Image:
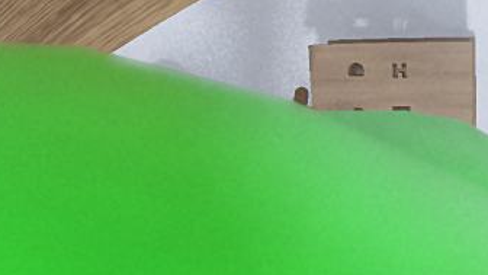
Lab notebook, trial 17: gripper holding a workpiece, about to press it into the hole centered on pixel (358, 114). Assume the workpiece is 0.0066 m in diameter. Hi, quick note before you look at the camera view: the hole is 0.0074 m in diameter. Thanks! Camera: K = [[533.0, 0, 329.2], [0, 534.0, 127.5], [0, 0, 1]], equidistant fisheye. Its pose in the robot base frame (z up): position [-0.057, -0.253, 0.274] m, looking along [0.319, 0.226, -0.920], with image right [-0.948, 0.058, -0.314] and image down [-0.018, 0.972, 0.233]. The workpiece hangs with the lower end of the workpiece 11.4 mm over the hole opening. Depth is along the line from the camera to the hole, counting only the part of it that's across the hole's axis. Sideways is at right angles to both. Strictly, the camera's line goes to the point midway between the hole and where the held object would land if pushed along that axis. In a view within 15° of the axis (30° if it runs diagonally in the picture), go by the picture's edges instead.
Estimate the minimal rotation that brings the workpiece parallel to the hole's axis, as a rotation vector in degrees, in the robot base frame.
[7, 18, 0]
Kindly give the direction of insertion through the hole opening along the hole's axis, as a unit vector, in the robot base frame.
[0.00, 0.00, -1.00]
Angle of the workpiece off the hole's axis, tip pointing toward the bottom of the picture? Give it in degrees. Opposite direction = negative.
-15
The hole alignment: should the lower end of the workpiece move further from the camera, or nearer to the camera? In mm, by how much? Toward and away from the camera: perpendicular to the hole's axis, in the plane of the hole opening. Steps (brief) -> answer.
Tip at [301, 93], hole at [358, 114]
Gap along the axis ≈ 11.4 mm
Pushed straight in, it lands at [310, 89]
Its miss has a component of 27.5 px further from the camera
Scale that way ≈ 1.94 px/mm
Offset = 27.5 / 1.94 = 14.2 mm
Final answer: nearer, 14.2 mm
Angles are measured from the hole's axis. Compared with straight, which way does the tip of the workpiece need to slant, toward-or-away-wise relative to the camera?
Toward the camera
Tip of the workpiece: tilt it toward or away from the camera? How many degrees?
Toward, 12°
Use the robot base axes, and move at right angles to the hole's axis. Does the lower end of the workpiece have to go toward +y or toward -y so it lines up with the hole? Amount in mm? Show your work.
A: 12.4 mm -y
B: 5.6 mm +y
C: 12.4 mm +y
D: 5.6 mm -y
Move toward the bottom of the picture ≈ 22.4 mm, along [-0.50, 0.87, 0.00]
Move further from the camera ≈ -14.2 mm, along [0.87, 0.50, 0.00]
y: 22.4 × 0.87 + -14.2 × 0.5 = 12.4 mm
Final answer: C
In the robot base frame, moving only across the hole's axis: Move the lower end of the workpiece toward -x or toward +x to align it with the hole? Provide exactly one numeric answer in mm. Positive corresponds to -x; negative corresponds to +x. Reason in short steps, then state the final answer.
Move toward the bottom of the picture ≈ 22.4 mm, along [-0.50, 0.87, 0.00]
Move further from the camera ≈ -14.2 mm, along [0.87, 0.50, 0.00]
x: 22.4 × -0.5 + -14.2 × 0.87 = -23.6 mm
Final answer: 23.6
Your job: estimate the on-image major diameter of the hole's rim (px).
15 px
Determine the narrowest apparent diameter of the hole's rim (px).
14 px
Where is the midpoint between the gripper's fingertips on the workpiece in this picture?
[294, 127]
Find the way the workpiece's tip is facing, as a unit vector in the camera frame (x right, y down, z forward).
[0.00, -0.34, 0.94]
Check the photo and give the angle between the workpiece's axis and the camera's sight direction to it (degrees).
16°
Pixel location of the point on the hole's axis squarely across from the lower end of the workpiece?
[351, 120]
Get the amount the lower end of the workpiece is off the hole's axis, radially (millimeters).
26.5 mm
